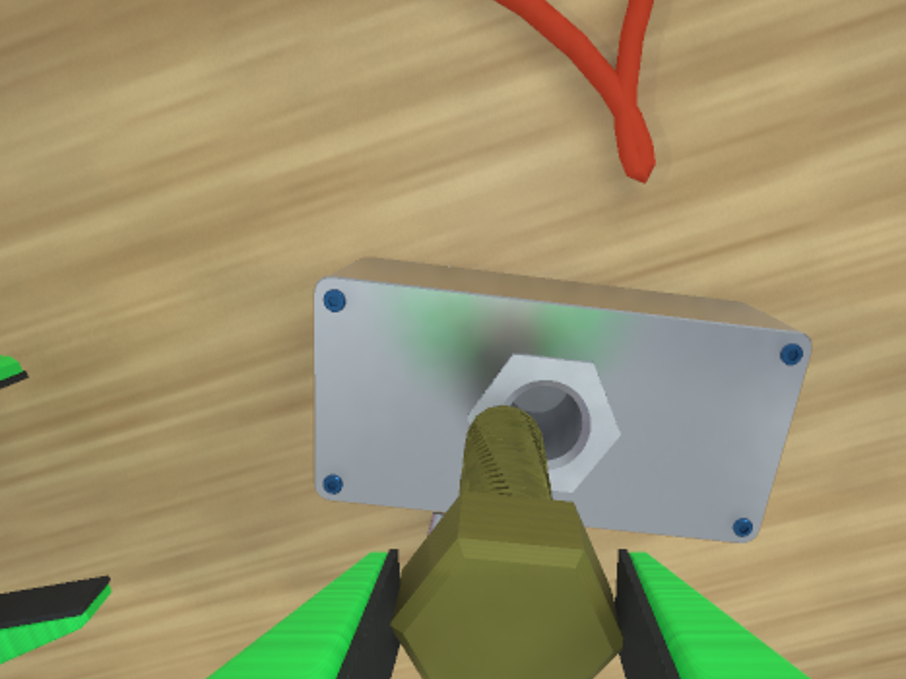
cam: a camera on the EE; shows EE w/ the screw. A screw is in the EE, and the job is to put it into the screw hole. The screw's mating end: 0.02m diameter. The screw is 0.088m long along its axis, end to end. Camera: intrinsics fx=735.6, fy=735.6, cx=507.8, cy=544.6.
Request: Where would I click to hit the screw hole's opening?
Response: [544, 426]
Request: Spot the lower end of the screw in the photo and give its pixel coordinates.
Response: [504, 441]
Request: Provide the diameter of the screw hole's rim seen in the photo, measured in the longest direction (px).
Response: 78
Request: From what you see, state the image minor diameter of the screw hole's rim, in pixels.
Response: 75
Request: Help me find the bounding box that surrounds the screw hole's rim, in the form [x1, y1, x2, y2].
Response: [505, 387, 583, 463]
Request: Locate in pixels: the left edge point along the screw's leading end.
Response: [468, 444]
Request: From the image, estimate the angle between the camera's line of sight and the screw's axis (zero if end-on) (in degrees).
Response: 20
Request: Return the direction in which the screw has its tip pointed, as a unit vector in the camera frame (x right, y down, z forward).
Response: [-0.01, -0.46, 0.89]
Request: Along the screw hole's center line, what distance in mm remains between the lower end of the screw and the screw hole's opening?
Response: 6.8 mm
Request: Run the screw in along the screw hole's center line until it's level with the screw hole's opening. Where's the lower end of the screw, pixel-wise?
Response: [504, 433]
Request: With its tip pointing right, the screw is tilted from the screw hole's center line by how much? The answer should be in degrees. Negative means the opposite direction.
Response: -1
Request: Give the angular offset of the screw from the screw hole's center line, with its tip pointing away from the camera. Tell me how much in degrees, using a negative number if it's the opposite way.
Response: -1
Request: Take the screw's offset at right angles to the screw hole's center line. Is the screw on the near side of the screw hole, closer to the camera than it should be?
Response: No
